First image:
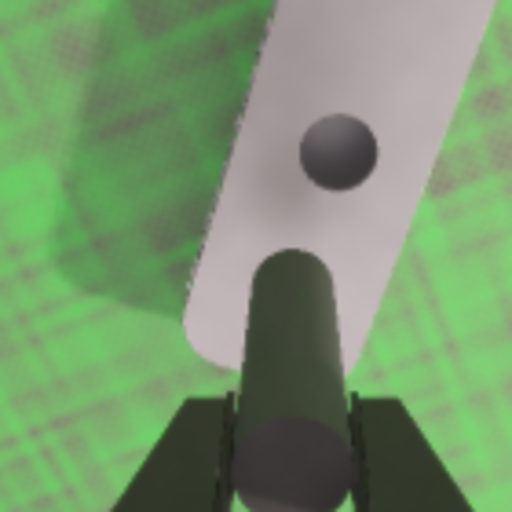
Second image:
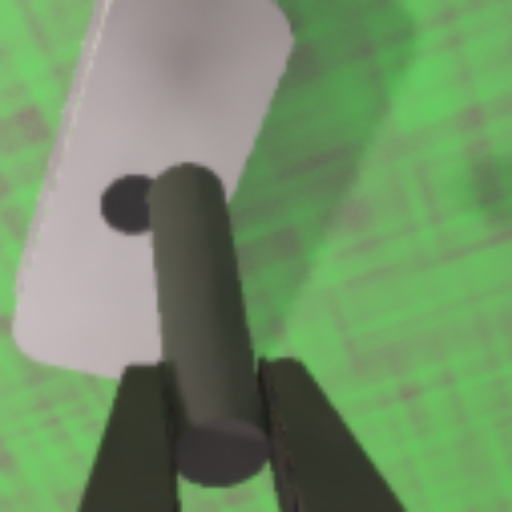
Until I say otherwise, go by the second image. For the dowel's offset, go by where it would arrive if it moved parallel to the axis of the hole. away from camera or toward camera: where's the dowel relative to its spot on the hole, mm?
toward camera, 14.9 mm
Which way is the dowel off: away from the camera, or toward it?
toward
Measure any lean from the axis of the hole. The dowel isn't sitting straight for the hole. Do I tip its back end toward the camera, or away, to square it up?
Toward
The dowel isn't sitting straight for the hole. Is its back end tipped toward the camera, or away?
Away
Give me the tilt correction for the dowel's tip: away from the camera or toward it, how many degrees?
Away from the camera, 2.9°
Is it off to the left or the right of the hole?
right
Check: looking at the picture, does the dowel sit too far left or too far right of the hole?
Too far right
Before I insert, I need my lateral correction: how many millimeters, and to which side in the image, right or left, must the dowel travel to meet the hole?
9.5 mm, left
